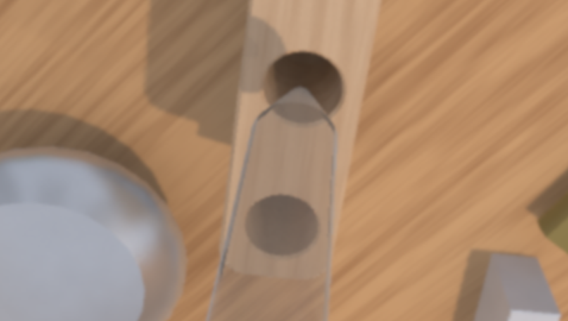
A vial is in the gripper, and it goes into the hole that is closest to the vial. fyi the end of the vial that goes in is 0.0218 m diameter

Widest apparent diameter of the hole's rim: 80 px
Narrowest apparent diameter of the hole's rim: 72 px
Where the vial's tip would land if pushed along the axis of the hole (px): (302, 78)
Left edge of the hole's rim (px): (263, 85)
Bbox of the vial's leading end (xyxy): [290, 87, 310, 104]

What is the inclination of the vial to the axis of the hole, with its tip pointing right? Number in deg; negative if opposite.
1
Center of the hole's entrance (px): (303, 89)
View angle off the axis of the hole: 24 deg
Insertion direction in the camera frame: [-0.06, -0.38, 0.92]
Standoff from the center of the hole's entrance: 11.9 mm
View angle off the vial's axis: 33 deg
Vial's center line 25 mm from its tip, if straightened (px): (295, 139)
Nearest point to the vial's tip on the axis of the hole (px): (301, 107)

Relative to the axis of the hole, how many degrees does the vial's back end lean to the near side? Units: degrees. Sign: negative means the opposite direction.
-8
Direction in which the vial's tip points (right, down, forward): [-0.02, -0.50, 0.86]

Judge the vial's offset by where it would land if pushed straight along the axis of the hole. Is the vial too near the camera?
Yes

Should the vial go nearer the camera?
No
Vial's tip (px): (300, 95)
